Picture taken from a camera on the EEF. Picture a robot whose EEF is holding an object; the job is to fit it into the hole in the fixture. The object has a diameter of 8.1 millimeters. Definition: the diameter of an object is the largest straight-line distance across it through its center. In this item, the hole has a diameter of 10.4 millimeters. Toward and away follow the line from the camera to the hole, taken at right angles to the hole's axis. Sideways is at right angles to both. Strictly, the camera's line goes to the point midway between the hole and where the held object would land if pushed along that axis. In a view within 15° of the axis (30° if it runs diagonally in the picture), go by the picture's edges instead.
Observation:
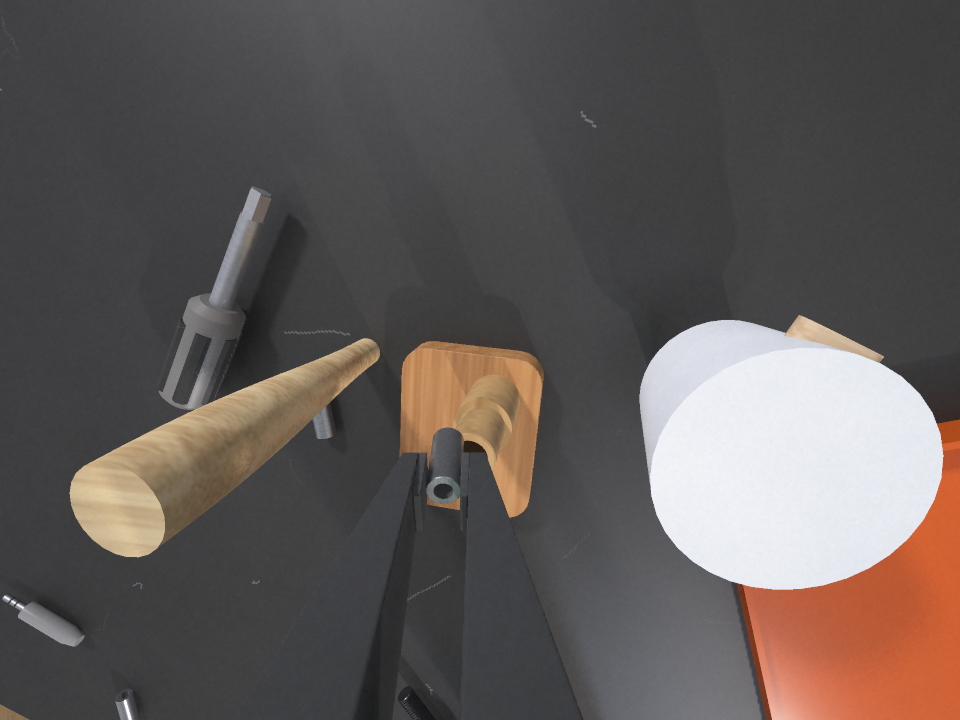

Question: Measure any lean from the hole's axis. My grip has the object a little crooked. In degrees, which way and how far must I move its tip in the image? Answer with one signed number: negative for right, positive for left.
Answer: -14°

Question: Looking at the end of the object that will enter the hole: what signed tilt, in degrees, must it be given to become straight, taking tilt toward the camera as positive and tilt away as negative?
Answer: -6°

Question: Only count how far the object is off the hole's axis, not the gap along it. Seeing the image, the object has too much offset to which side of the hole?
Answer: The left

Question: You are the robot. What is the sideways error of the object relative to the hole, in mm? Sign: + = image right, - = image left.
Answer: -7.0 mm

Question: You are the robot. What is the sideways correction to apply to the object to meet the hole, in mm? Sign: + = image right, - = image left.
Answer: +7.0 mm

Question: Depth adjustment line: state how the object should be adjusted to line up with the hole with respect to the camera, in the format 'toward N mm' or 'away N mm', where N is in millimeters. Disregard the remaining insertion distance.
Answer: away 4.3 mm

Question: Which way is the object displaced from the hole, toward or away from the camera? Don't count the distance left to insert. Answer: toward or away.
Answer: toward

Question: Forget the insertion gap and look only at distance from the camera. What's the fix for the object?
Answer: Move it away from the camera.
